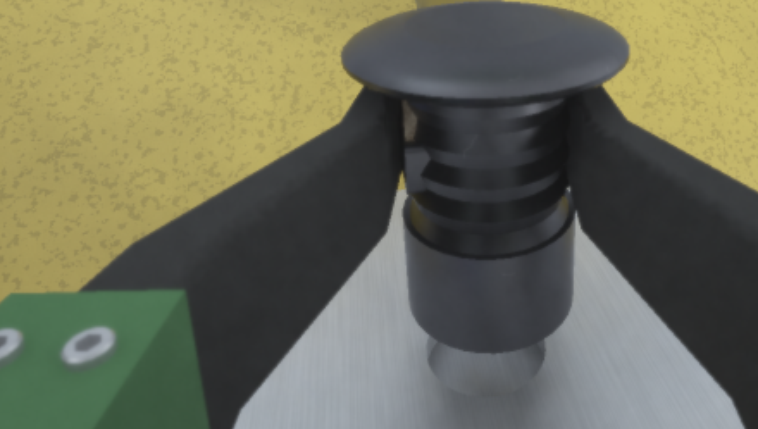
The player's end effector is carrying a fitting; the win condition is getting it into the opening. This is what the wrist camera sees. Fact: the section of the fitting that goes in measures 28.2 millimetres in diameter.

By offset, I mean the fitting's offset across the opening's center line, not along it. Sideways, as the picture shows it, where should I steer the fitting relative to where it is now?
Further left

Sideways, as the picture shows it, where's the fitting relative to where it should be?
Too far right

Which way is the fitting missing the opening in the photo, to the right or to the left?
It's missing it to the right.

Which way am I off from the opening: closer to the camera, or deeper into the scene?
Deeper into the scene.
